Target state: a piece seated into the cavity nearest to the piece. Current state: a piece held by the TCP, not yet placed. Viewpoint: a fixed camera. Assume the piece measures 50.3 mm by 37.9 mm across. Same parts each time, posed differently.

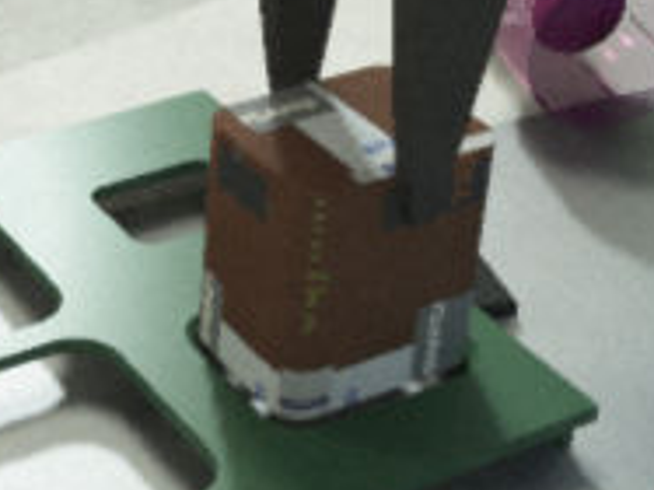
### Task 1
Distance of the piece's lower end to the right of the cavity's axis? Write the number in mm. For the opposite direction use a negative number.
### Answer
-0.2
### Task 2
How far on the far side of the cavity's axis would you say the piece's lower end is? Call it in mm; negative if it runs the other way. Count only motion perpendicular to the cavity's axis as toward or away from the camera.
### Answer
-0.7
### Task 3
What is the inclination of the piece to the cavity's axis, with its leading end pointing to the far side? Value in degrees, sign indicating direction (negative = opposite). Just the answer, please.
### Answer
0
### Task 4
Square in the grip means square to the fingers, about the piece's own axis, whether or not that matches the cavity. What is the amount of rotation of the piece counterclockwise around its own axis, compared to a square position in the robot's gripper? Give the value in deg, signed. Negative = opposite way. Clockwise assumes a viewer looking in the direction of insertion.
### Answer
0
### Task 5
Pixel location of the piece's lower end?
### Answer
(330, 342)
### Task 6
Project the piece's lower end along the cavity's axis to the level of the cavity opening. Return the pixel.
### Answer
(330, 343)
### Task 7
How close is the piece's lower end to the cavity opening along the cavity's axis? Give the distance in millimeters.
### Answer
0.2 mm

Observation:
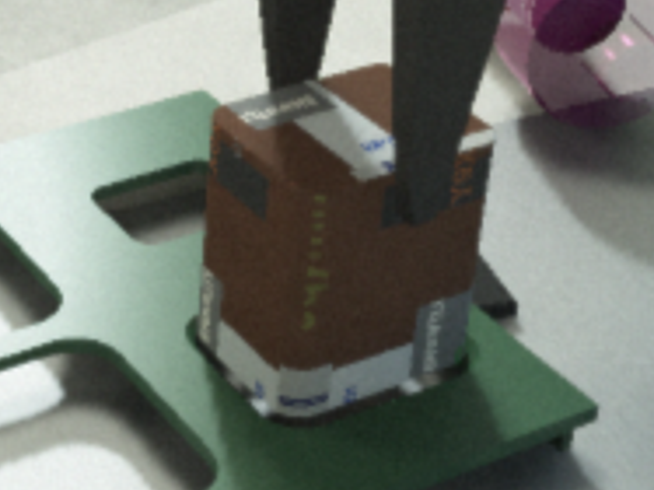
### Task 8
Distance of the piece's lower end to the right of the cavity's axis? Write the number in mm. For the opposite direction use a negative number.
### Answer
-0.4
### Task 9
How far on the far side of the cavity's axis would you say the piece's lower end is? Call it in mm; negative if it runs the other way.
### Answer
-0.6
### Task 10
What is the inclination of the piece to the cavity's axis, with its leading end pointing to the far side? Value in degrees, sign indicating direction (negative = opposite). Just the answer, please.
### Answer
0
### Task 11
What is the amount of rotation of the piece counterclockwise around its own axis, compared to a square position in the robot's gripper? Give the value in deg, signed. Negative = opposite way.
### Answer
0
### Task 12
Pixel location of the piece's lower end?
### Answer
(329, 341)
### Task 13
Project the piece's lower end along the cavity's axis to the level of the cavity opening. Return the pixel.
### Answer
(329, 342)
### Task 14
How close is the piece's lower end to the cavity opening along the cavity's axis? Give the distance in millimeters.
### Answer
0.4 mm

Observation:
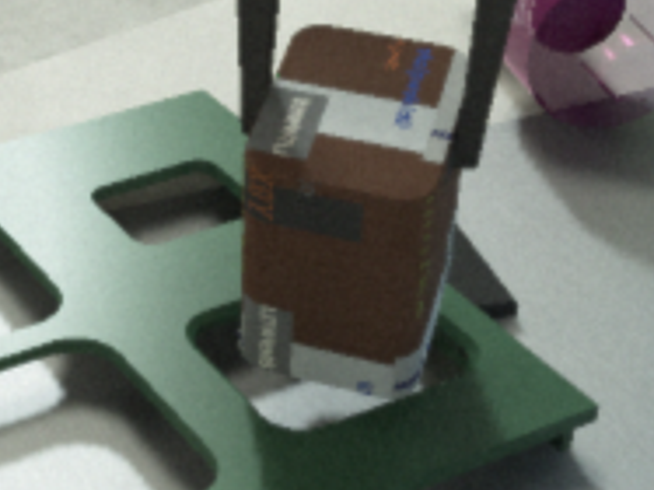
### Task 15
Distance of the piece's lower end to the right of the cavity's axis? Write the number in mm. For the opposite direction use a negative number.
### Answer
2.7
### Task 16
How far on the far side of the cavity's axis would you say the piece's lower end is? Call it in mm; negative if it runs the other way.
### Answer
3.2
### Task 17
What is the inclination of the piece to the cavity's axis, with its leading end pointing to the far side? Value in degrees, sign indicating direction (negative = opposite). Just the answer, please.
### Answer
10
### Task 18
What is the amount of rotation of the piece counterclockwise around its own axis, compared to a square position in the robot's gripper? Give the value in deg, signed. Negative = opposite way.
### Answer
-5
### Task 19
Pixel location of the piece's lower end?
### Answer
(347, 302)
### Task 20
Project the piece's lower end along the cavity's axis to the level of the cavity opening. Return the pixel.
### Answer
(344, 334)
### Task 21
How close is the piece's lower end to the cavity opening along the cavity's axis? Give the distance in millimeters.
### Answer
8.7 mm

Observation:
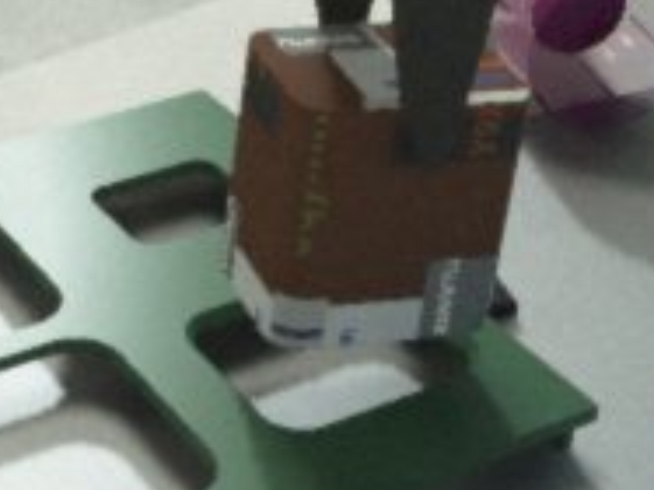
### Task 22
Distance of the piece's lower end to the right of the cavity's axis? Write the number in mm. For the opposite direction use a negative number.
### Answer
3.0
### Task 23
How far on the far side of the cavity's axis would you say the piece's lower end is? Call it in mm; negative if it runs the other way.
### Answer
1.2
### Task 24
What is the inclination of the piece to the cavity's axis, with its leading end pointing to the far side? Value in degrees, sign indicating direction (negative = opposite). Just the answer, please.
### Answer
-3
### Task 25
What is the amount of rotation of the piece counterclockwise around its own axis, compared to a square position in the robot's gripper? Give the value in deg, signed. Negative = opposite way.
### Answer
0
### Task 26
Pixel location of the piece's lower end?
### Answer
(350, 291)
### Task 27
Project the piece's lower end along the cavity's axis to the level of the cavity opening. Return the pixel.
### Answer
(345, 340)
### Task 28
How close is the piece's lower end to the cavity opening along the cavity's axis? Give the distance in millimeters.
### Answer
13.1 mm

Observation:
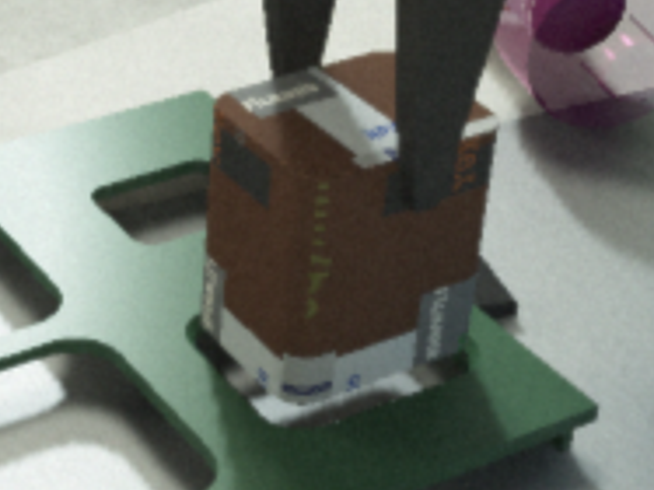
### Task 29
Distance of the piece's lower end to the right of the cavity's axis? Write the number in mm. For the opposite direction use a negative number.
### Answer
0.0
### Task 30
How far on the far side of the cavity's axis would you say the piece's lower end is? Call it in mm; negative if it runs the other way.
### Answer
0.0
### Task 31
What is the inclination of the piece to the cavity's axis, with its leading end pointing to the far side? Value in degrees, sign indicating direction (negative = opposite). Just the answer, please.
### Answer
0
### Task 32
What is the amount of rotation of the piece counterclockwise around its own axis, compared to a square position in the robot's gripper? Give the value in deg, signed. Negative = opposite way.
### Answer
0
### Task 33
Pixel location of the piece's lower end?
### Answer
(332, 329)
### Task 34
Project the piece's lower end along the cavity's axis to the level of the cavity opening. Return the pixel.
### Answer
(331, 341)
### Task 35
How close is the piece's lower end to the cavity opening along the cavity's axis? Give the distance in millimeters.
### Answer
3.3 mm

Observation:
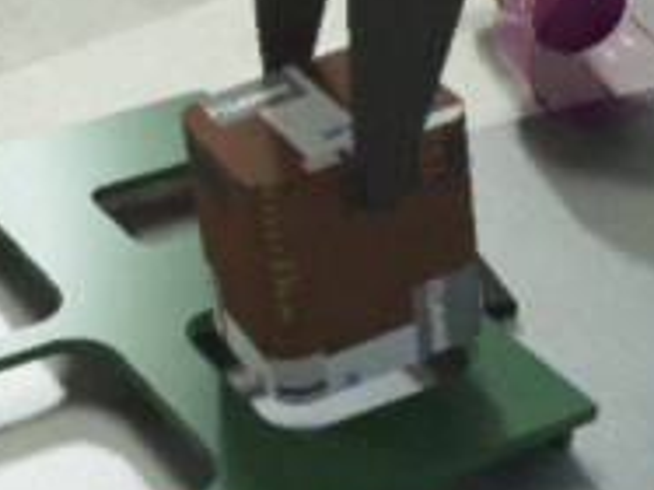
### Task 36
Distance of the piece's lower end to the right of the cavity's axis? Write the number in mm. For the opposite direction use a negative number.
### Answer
2.9
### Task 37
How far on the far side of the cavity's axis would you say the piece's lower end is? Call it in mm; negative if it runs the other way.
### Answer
-1.0
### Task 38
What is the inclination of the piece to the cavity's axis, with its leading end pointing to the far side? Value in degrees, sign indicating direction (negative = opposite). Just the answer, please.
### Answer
4
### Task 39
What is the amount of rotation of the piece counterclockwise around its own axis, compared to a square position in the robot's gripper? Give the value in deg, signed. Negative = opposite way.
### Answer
3
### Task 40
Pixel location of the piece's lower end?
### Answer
(346, 323)
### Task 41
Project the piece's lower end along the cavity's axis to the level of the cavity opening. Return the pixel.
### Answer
(344, 346)
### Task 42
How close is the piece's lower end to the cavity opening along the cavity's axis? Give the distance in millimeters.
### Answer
6.1 mm

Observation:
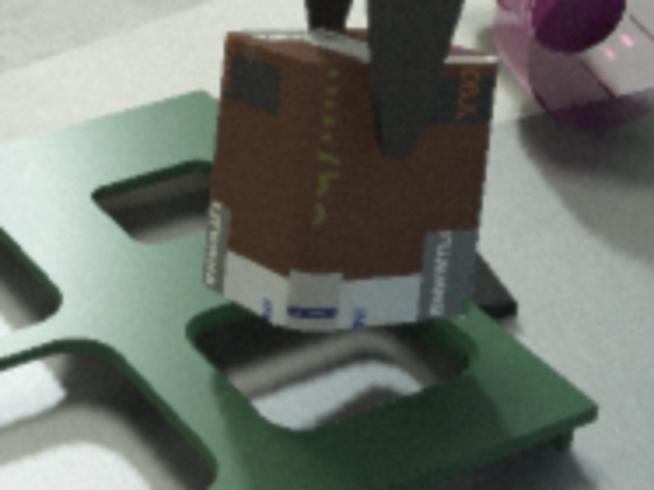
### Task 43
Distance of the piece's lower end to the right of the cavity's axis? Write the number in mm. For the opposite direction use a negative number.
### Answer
-0.2
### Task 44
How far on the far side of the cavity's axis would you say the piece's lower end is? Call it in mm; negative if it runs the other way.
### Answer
1.0
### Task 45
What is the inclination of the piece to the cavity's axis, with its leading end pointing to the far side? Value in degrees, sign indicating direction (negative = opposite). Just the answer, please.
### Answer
-19
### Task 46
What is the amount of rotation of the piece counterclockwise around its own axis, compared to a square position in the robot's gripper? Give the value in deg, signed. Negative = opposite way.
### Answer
18
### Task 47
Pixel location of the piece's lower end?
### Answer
(335, 296)
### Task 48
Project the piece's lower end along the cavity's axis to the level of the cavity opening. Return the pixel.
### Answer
(330, 338)
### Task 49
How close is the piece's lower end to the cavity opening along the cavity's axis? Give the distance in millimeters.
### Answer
11.4 mm
